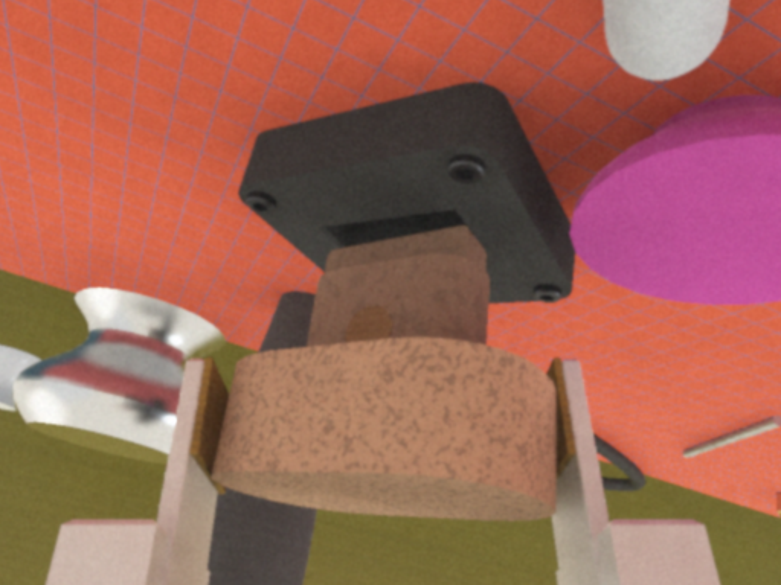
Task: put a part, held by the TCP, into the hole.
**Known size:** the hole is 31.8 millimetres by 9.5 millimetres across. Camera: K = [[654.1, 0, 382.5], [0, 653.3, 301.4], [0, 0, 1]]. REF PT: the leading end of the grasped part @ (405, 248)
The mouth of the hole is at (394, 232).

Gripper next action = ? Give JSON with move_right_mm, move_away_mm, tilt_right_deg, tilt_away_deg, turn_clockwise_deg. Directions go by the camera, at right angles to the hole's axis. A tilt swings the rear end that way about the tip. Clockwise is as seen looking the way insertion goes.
{"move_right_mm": -2.7, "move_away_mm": 6.7, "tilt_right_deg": -5, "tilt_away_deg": 1, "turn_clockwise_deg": 0}
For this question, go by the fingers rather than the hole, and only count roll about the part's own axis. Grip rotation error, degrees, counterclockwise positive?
+30°
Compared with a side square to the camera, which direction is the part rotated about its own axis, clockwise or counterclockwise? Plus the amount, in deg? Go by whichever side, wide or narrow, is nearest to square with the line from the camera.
Counterclockwise, 31 degrees
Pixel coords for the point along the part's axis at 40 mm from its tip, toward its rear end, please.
(382, 447)
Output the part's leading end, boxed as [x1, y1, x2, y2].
[332, 224, 482, 268]
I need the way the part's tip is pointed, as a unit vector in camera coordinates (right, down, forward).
[0.11, -0.90, 0.42]
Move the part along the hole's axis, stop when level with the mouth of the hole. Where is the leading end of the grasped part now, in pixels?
(411, 219)
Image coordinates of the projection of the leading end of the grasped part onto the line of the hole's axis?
(388, 260)
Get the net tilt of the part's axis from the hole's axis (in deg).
5 degrees
